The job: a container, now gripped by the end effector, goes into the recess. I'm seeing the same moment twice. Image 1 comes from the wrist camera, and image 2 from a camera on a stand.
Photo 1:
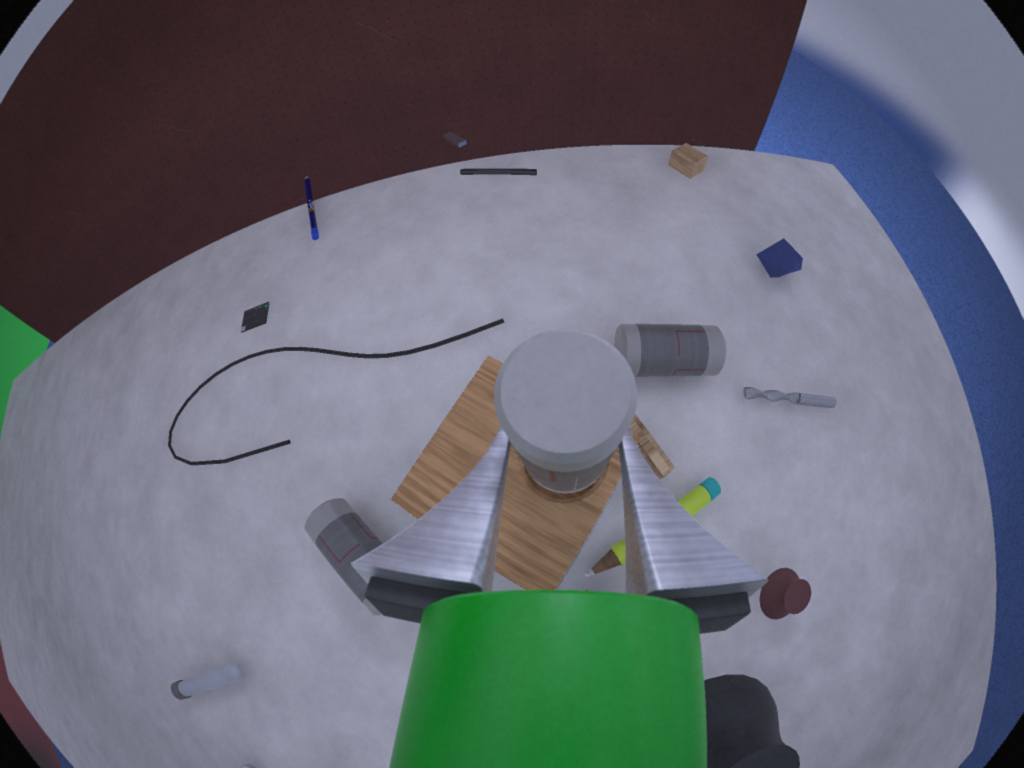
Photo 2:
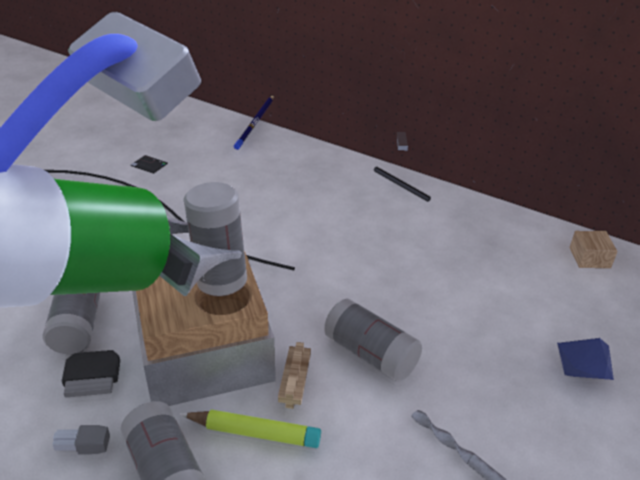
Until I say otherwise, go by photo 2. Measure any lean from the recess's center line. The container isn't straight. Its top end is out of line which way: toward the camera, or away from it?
away
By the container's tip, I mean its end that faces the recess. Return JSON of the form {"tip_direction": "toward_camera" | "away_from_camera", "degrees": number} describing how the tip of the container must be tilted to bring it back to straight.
{"tip_direction": "away_from_camera", "degrees": 2.8}
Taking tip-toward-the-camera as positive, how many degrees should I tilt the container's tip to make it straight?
-2.8 degrees
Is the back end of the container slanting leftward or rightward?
It slants leftward.
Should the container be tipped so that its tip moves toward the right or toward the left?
Its tip should move toward the left.
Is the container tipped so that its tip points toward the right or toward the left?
Its tip points toward the right.
